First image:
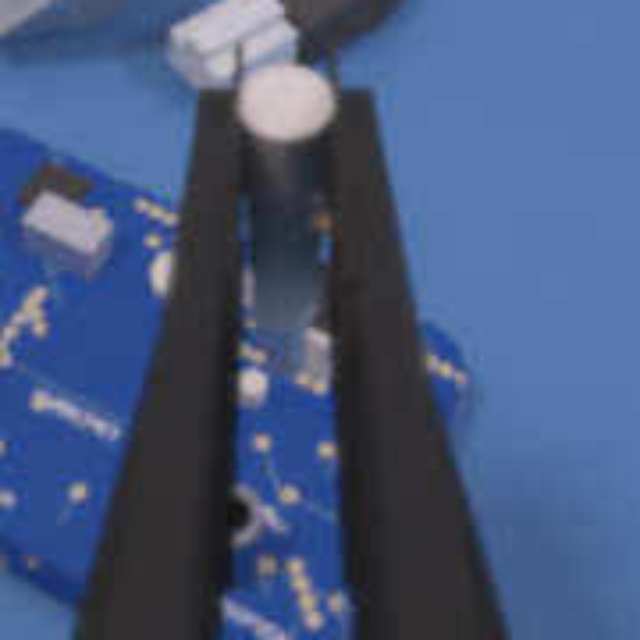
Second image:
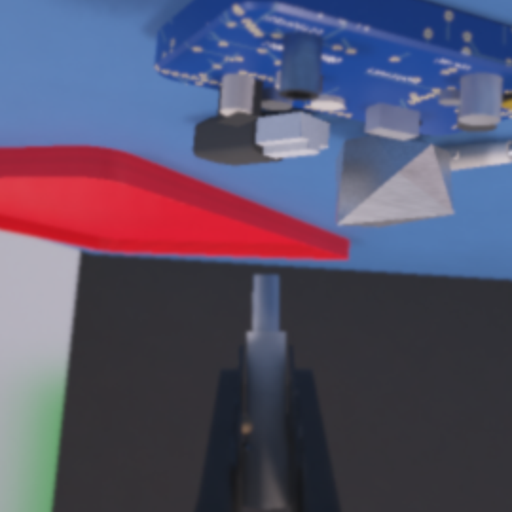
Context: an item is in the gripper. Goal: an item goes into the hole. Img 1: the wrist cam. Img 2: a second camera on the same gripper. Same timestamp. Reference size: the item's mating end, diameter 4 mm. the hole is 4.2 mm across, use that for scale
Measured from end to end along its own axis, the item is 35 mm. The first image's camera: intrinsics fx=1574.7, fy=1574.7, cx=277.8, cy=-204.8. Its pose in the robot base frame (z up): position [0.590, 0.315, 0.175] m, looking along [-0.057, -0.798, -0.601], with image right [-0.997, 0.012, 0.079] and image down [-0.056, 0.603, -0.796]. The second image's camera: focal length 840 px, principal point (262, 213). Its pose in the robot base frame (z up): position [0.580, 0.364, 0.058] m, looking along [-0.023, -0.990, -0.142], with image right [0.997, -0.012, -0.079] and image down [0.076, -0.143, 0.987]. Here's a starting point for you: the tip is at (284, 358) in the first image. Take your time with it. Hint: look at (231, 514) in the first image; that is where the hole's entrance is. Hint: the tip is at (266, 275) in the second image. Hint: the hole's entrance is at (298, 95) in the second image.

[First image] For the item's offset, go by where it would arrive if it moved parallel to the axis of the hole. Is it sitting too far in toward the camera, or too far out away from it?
Too far in toward the camera
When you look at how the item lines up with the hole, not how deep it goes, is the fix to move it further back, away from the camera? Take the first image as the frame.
Yes
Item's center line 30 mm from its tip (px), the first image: (285, 139)
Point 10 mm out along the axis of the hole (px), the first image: (237, 461)
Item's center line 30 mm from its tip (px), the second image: (266, 473)
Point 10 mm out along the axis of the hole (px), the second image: (294, 154)
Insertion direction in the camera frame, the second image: [0.08, -0.99, 0.14]
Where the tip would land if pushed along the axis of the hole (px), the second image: (280, 91)
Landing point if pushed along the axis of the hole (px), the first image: (260, 529)
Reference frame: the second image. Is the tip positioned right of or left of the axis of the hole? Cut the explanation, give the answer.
Left
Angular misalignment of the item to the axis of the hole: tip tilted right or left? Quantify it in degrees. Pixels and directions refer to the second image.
Left, 5°
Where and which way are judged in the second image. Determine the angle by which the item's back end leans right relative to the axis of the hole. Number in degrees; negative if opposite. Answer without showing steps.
5
